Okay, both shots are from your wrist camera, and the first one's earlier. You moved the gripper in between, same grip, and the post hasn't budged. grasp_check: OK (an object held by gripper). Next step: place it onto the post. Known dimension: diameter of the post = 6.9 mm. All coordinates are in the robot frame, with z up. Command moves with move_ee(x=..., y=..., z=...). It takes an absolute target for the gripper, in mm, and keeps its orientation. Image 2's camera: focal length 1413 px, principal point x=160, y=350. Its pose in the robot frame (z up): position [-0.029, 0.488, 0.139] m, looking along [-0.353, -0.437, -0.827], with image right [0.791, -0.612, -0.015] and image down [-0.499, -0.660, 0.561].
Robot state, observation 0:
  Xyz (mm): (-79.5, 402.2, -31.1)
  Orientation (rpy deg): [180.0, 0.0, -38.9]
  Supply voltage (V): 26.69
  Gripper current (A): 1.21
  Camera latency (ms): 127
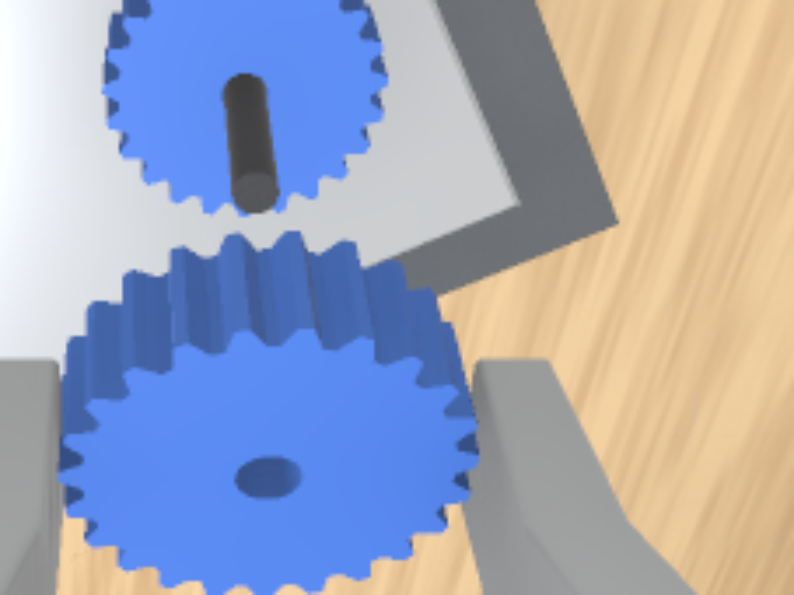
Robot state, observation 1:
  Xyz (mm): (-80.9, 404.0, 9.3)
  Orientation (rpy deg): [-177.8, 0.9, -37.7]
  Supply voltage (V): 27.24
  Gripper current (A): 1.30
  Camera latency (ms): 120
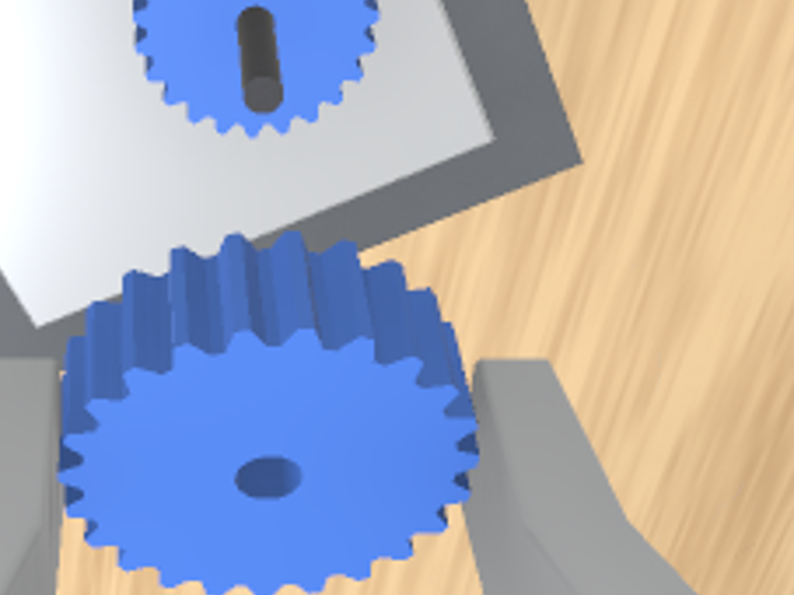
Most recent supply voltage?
27.24 V

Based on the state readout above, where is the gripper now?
(-80.9, 404.0, 9.3)
